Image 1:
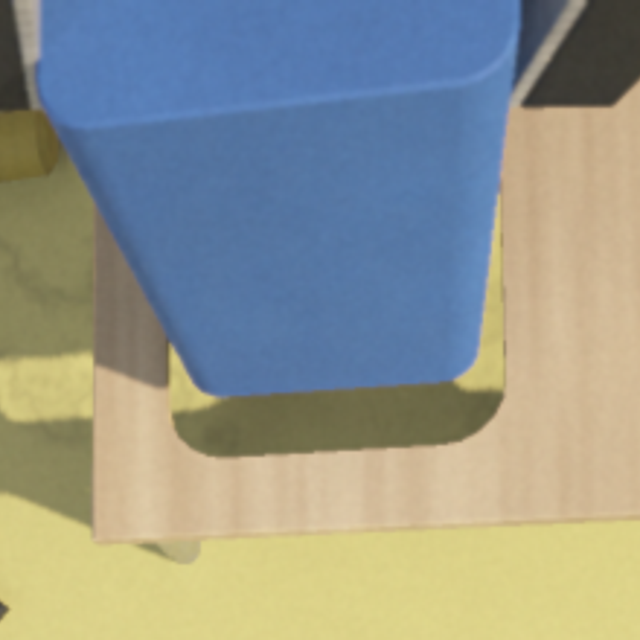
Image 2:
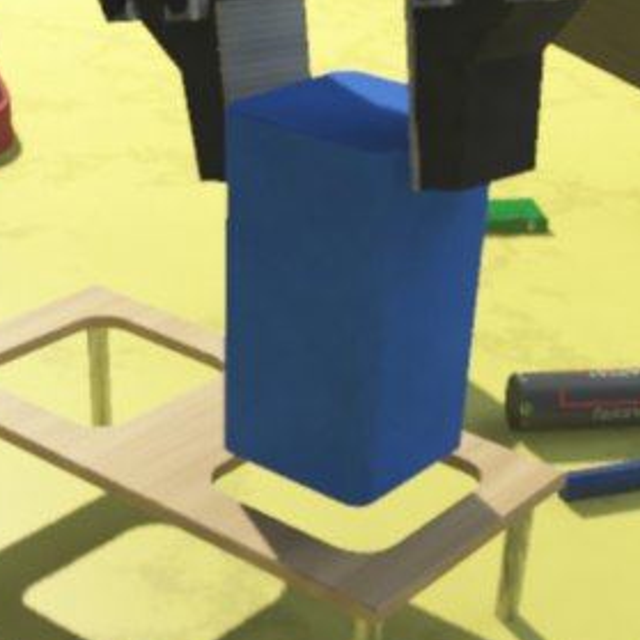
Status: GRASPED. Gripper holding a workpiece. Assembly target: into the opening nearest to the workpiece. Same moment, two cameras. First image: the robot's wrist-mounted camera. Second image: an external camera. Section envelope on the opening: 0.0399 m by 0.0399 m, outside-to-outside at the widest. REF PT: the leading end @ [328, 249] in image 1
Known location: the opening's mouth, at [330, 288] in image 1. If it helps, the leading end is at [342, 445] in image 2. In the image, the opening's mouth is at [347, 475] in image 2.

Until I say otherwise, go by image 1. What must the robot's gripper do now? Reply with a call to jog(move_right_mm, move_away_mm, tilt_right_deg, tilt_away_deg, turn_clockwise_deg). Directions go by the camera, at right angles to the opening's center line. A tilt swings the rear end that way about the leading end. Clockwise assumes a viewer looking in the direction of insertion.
jog(-0.6, -1.6, 0, 0, 0)
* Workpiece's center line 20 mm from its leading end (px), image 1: [314, 164]
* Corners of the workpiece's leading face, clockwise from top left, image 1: [186, 128], [473, 95], [480, 379], [187, 400]
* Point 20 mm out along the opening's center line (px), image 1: [316, 211]
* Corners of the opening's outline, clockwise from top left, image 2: [193, 478], [329, 402], [498, 472], [369, 561]
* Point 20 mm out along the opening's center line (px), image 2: [354, 377]
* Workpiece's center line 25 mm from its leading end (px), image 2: [350, 317]
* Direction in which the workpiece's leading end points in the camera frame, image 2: [-0.04, 0.82, 0.56]
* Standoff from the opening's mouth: 7 mm
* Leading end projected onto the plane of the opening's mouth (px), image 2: [340, 478]
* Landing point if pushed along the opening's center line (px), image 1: [332, 274]
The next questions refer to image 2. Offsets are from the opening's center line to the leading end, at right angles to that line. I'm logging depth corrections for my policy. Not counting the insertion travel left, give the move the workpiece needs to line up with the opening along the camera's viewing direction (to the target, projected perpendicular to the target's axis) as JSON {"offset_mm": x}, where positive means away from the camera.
{"offset_mm": 1}
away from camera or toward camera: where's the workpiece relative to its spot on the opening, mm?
toward camera, 1 mm
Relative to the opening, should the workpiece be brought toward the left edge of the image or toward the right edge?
It should be brought toward the right edge.
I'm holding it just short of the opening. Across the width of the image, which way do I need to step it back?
To the right.
